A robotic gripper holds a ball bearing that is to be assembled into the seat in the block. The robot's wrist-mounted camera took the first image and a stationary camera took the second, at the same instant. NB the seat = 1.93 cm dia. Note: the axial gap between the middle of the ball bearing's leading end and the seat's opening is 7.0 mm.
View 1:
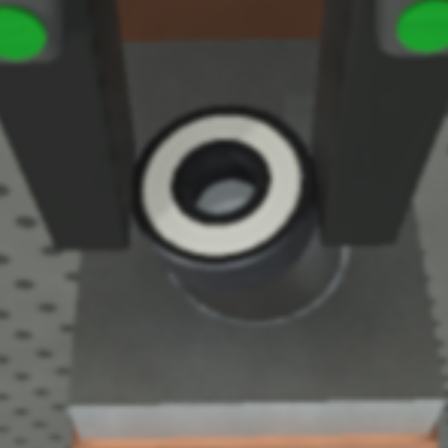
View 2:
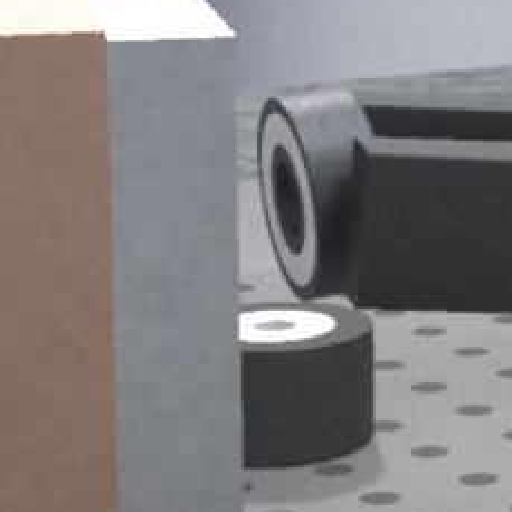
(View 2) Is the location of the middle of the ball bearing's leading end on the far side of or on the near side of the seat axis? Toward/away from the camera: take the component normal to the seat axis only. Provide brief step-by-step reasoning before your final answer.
View 2: leading end at (287, 199), seat at (211, 218)
View 1: leading end at (229, 210), seat at (255, 238)
Let g be the gap along the axis, d the offset away from view 2's camera, and s the offset downward in view 2
s ≈ -1.2 mm
In view 2 it looks 6.7 mm out along the axis: 0.99 g - 0.11 d = 6.7
In view 1 it looks -2.7 mm across the axis (right is positive): -0.99 d + 0.15 s = -2.7
Solving: g = 7.1 mm, d = 2.5 mm
Final answer: far side

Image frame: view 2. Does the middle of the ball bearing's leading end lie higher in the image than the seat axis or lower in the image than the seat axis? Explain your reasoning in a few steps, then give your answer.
Leading end at (287, 199), seat at (211, 218)
Gap along the axis ≈ 7.0 mm
Pushed straight in, it lands at (207, 204)
Its miss has a component of 13.9 px toward the top of the picture
Scale that way ≈ 11.46 px/mm
Offset = 13.9 / 11.46 = 1.2 mm
Final answer: higher

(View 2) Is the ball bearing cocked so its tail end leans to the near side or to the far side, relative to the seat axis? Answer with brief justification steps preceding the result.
Leading end at (287, 199)
10 mm back along its center line: (395, 180)
If it were straight, that would be at (399, 193)
The difference has a component of 2.3 px to the far side
At about 2.03 px/mm, that's 2.3 / 2.03 = 1.1 mm
Its tail end leans asin(1.1 / 10) = 6° that way, so its leading end points to the near side
Final answer: far side

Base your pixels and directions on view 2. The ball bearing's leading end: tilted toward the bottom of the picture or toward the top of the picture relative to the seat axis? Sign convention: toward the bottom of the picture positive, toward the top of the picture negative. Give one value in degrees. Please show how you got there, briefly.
Leading end at (287, 199)
10 mm back along its center line: (395, 180)
If it were straight, that would be at (399, 193)
The difference has a component of 13.0 px toward the top of the picture
At about 11.1 px/mm, that's 13.0 / 11.1 = 1.2 mm
Its tail end leans asin(1.2 / 10) = 7° that way, so its leading end points toward the bottom of the picture
Final answer: +7
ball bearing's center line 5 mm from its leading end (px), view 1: (222, 187)
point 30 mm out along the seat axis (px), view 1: (261, 57)
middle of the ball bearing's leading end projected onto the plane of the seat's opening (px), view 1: (229, 244)

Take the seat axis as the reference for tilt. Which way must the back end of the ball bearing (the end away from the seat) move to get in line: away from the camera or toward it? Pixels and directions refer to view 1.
Away from the camera

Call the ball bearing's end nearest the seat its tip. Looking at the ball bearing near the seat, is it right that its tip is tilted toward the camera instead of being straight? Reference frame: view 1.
No

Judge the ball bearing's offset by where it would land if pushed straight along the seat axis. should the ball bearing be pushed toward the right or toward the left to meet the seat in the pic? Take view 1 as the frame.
toward the right

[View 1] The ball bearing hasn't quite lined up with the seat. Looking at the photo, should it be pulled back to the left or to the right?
It should be pulled back to the right.
